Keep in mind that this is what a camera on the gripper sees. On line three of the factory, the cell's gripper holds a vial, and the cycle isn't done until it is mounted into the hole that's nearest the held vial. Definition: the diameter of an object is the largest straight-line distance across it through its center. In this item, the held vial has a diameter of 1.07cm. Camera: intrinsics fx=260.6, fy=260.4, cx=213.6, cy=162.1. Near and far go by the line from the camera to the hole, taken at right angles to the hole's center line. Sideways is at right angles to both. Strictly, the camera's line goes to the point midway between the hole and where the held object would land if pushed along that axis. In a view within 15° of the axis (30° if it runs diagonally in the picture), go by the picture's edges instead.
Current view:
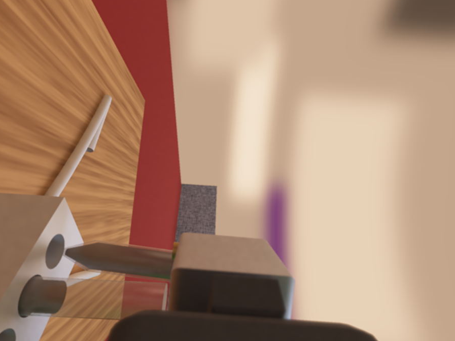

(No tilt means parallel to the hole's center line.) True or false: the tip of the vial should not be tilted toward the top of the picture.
True
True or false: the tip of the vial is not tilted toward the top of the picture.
False
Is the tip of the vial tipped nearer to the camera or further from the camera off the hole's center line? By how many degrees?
5° nearer
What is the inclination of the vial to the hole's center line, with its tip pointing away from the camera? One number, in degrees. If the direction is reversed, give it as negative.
-5
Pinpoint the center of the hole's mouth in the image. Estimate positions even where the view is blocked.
(55, 251)
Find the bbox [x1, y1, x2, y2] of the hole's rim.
[45, 233, 64, 269]
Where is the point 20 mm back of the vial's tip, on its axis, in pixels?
(121, 259)
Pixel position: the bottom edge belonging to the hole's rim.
(51, 269)
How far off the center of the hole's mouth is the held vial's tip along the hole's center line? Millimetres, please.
3 mm
